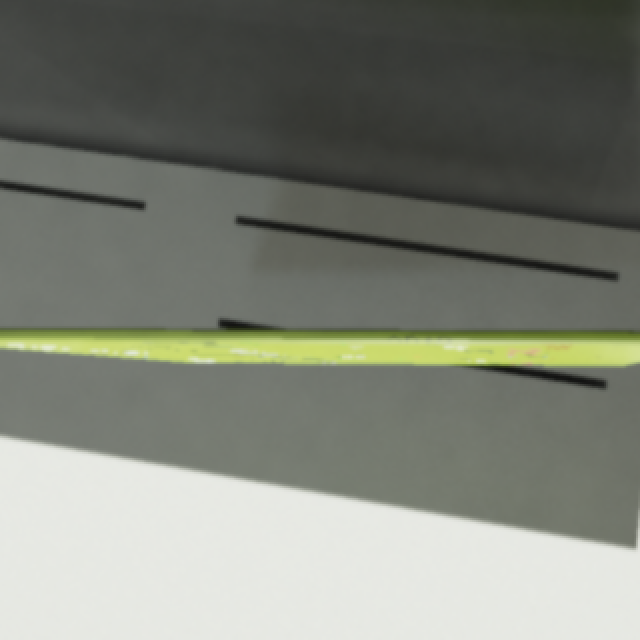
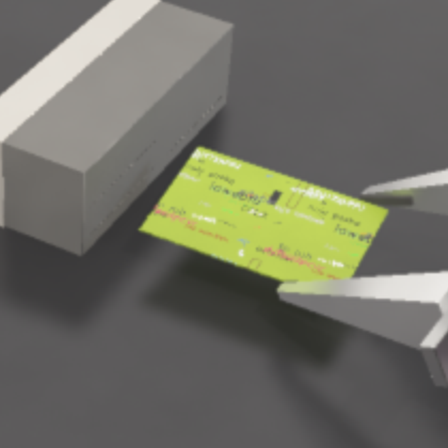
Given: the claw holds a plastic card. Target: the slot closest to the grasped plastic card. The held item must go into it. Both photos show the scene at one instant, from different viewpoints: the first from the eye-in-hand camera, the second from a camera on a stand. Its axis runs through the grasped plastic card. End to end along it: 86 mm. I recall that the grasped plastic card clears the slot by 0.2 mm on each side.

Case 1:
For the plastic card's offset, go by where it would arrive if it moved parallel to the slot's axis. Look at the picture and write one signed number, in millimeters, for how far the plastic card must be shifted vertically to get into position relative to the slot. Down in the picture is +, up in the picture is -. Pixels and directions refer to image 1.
-1.2 mm

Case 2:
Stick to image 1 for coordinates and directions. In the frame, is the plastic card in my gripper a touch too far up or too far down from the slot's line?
down

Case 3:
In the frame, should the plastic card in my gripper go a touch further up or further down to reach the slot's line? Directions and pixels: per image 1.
up

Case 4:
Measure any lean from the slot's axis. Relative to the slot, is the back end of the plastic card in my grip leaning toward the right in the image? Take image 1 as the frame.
No

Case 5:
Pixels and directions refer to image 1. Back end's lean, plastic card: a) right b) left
b

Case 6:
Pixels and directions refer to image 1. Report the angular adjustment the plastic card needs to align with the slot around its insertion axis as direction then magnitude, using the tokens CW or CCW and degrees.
CW 9

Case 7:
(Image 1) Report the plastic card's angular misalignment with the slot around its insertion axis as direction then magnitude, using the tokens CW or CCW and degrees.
CCW 9

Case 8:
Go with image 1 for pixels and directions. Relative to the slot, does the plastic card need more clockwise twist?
Yes.
